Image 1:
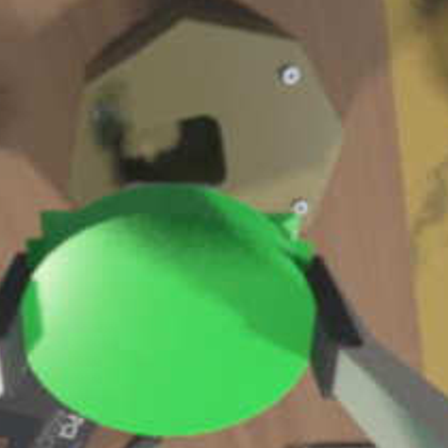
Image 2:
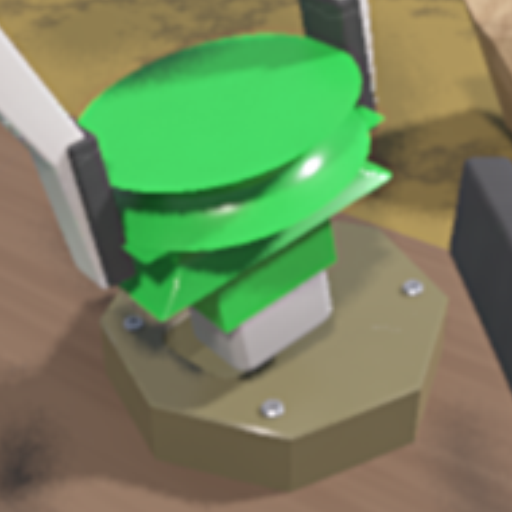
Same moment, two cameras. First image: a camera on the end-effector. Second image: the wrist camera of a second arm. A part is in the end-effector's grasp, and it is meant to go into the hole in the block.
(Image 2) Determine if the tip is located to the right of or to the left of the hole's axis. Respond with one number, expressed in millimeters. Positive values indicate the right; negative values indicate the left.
5.9
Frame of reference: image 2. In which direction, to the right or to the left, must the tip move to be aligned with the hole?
Left
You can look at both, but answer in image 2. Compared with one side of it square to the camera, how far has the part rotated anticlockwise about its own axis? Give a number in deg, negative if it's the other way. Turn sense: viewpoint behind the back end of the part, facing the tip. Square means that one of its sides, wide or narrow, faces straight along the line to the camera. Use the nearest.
31
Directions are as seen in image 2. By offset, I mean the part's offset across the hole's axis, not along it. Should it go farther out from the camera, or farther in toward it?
Farther out from the camera, 10.1 mm.
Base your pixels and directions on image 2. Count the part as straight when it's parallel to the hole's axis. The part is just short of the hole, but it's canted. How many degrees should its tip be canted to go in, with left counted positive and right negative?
+9°
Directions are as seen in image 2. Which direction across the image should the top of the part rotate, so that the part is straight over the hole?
Right
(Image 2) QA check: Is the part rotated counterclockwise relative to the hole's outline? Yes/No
No
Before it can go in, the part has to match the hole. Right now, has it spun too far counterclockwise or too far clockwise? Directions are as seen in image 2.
clockwise
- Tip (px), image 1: (169, 213)
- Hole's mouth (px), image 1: (171, 160)
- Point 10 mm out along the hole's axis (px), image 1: (175, 176)
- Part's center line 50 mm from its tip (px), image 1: (168, 320)
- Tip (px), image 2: (263, 325)
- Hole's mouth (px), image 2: (236, 325)
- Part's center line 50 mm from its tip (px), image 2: (220, 126)
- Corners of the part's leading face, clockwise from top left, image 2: (193, 335), (281, 279), (334, 314), (243, 375)
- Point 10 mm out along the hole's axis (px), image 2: (235, 291)
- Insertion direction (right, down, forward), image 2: [0.09, 0.87, 0.48]
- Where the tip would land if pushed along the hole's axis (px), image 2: (263, 355)
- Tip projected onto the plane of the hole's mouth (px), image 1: (165, 197)
